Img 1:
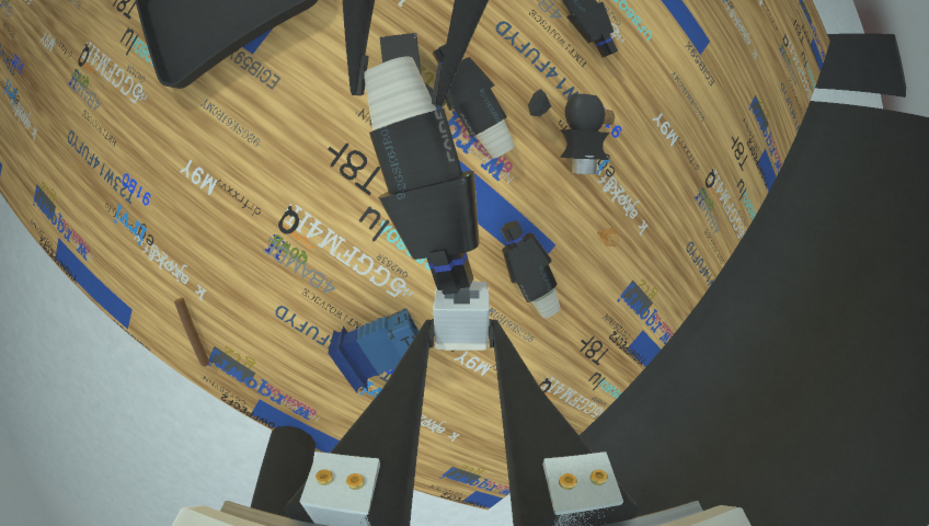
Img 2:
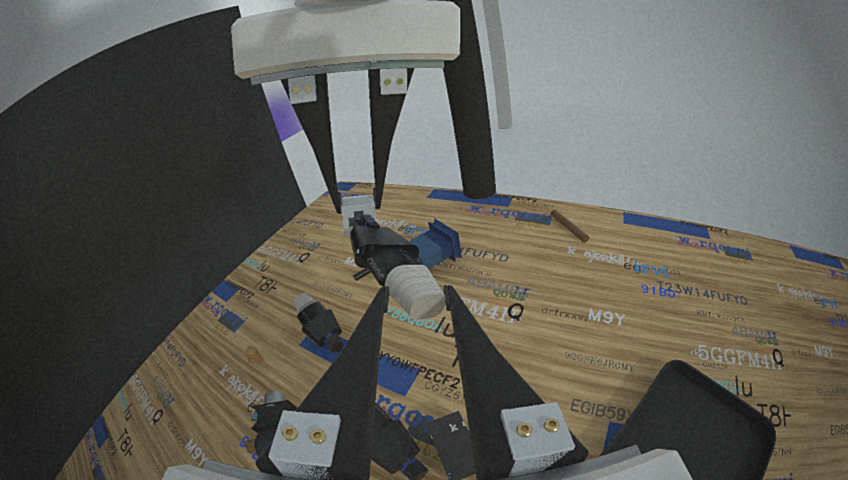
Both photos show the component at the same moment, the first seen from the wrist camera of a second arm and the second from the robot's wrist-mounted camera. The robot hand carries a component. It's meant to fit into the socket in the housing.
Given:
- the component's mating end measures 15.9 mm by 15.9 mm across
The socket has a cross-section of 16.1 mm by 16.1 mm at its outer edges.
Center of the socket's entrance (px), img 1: [461, 294]
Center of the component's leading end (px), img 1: [455, 285]
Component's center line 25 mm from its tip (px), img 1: [440, 234]
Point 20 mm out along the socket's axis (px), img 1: [461, 255]
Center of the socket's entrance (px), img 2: [359, 221]
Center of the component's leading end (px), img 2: [363, 224]
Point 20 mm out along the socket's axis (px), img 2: [360, 232]
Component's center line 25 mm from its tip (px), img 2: [375, 239]
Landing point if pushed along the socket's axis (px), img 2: [363, 221]
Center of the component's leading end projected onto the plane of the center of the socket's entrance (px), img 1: [456, 293]
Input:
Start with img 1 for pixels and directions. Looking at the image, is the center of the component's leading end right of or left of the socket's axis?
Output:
Left
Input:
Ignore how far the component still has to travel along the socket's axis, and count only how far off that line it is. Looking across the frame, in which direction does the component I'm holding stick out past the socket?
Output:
To the left.
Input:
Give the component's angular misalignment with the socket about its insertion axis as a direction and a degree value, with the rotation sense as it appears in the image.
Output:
clockwise 15 deg
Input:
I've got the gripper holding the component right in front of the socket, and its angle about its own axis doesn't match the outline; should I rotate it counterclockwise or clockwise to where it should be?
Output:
Rotate it 15° counterclockwise.
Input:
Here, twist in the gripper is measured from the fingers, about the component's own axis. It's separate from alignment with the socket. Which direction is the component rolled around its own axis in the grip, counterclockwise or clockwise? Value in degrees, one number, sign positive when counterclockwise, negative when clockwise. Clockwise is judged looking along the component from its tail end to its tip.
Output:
-17
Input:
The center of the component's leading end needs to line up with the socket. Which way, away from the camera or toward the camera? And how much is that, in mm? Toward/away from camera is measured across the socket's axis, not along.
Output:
0.8 mm toward
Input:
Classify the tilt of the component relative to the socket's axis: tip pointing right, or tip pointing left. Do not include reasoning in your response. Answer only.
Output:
Right
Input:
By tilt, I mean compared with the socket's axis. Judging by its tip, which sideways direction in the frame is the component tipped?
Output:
Right
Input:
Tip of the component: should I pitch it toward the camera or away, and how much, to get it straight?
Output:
Away, 4°
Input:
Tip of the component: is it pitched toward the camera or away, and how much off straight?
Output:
Toward, 4°
